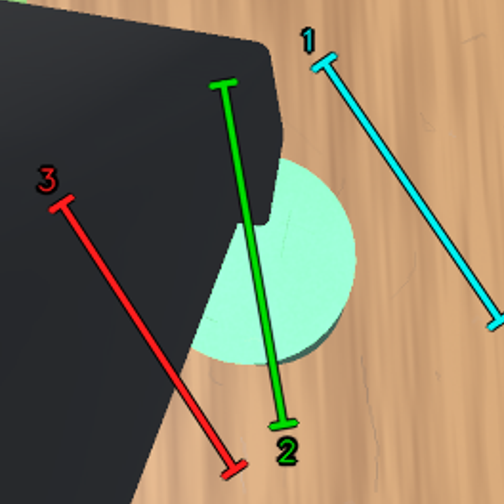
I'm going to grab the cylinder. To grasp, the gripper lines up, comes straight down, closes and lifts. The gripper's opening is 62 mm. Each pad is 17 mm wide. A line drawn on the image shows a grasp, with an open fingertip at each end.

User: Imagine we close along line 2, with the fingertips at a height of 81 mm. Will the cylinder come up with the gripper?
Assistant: Yes.
